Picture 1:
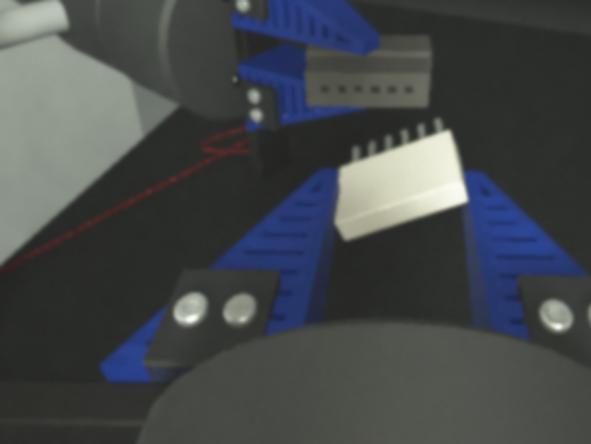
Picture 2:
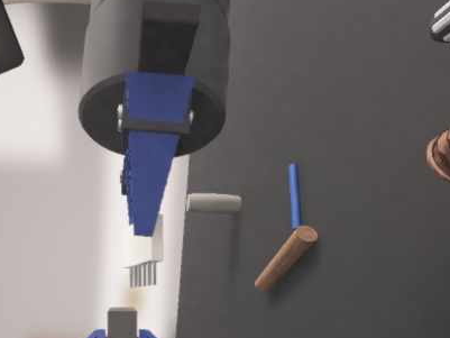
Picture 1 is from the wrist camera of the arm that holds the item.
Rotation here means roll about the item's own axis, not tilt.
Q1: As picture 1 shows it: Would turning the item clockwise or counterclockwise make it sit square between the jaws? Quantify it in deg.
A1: 22° clockwise
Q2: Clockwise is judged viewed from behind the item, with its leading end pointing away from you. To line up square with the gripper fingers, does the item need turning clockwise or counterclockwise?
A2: Clockwise
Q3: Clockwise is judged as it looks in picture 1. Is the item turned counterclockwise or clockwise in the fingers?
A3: Counterclockwise
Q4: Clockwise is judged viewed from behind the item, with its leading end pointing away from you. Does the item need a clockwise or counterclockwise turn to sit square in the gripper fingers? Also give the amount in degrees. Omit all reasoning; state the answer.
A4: 22° clockwise
